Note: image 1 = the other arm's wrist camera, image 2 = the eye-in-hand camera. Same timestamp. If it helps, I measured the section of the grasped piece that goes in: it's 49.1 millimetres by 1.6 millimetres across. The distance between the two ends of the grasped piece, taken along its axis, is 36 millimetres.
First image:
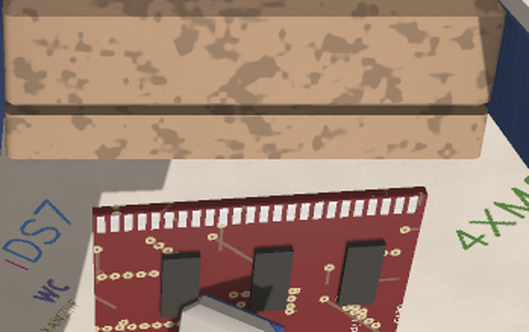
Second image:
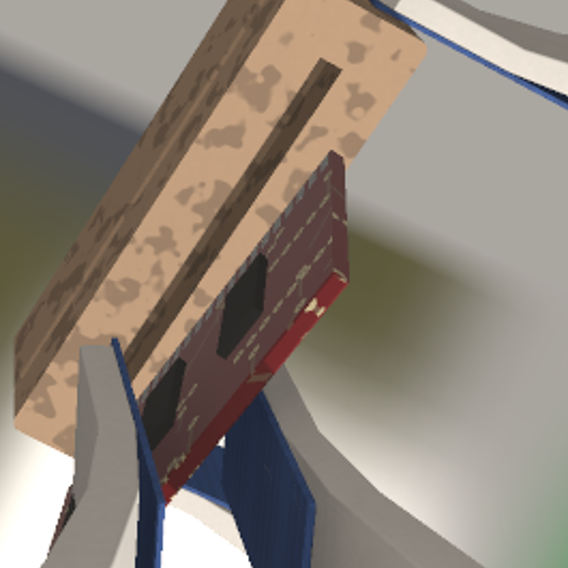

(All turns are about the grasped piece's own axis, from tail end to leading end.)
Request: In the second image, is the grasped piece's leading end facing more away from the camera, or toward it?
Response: away

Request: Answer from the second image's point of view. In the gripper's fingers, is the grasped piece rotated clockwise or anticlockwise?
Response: clockwise

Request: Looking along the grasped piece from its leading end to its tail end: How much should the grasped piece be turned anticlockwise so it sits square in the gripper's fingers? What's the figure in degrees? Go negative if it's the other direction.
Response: -31

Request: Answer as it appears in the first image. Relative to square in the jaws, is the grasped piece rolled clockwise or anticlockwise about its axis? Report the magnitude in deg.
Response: anticlockwise, 31°
